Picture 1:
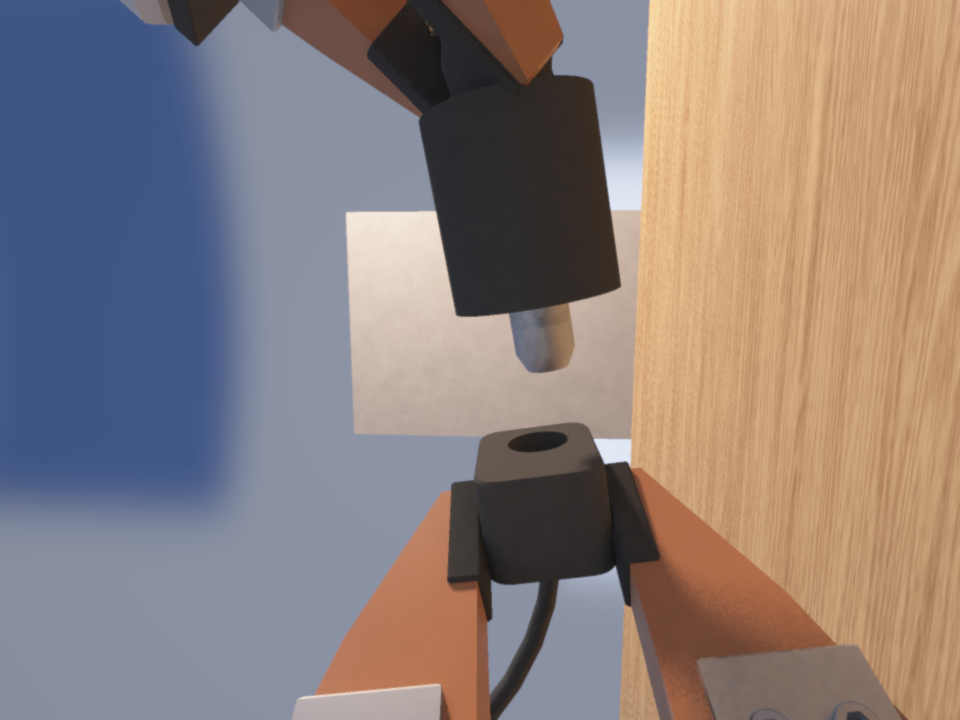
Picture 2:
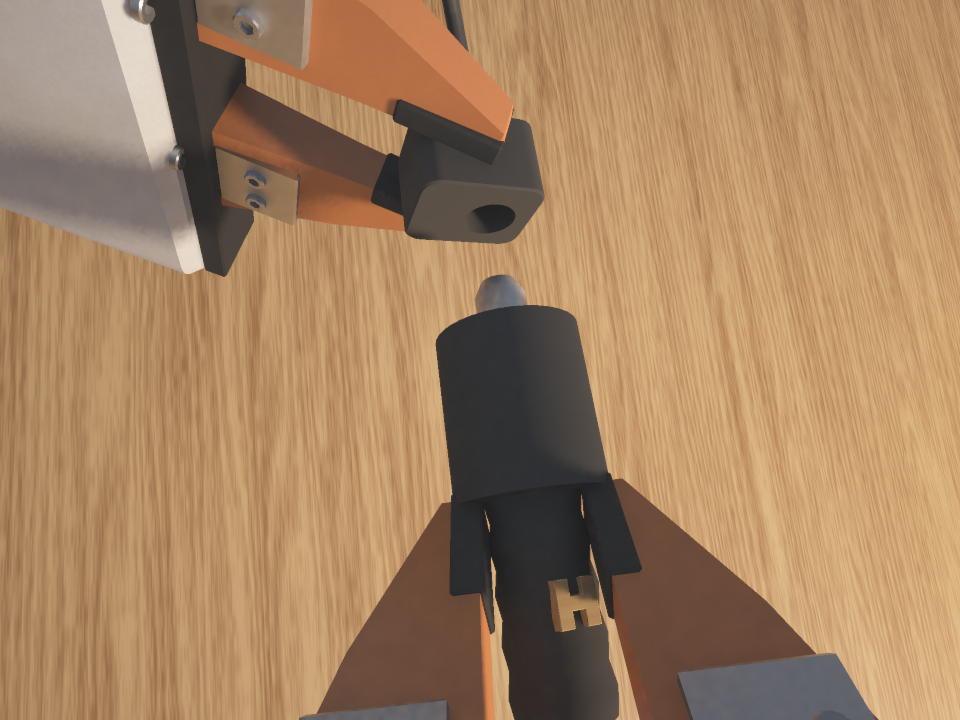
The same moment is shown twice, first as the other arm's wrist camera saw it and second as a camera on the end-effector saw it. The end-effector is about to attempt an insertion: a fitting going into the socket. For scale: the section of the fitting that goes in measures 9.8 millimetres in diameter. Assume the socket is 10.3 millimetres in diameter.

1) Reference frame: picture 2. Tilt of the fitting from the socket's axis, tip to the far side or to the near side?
far side
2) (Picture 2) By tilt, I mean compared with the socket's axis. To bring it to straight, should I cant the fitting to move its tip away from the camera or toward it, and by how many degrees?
Tip toward the camera, 2.0°
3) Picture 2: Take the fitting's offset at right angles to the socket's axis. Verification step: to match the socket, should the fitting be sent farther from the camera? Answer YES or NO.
NO
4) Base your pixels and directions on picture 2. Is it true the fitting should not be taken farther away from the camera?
Yes
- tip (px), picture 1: [548, 367]
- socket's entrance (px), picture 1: [537, 441]
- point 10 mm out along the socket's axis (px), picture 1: [529, 383]
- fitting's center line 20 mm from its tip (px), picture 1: [528, 246]
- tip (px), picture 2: [497, 283]
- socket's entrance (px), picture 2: [489, 219]
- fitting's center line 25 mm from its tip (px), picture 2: [517, 406]
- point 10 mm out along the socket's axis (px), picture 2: [496, 265]
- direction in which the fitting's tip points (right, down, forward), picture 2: [-0.13, -0.93, 0.34]
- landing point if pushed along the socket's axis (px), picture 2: [489, 229]
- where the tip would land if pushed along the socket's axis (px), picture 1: [557, 436]
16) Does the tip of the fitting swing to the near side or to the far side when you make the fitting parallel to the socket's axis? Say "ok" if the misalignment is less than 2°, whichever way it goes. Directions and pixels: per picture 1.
ok
